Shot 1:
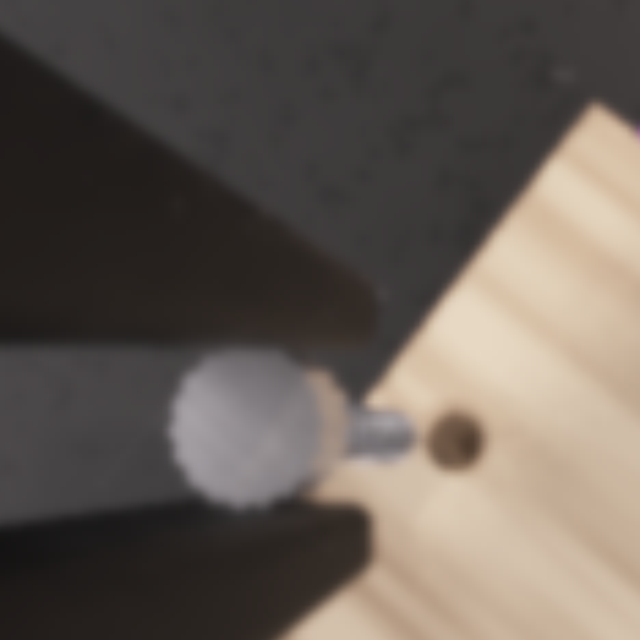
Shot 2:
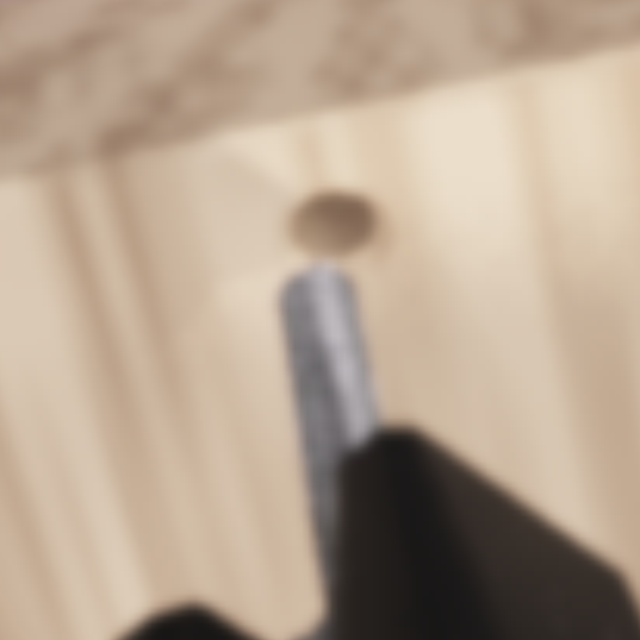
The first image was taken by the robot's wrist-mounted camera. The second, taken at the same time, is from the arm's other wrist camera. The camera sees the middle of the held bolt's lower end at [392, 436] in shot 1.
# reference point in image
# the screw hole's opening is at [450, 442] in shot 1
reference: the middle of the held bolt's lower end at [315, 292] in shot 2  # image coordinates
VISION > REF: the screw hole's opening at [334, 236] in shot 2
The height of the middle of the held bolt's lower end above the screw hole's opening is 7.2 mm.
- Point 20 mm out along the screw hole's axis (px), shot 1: [368, 437]
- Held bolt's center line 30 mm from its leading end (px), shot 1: [256, 426]
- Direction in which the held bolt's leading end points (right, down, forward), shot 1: [0.20, 0.07, 0.98]
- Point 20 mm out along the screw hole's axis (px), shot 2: [372, 482]
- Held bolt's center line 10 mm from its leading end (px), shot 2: [338, 420]
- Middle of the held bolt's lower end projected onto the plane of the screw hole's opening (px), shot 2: [304, 211]
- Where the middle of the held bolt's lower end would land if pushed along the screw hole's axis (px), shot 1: [421, 438]
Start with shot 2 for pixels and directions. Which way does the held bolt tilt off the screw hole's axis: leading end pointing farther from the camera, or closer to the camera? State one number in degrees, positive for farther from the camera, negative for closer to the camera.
-1
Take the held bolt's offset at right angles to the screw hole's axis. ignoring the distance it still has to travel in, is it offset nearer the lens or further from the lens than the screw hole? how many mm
nearer the lens, 2.4 mm
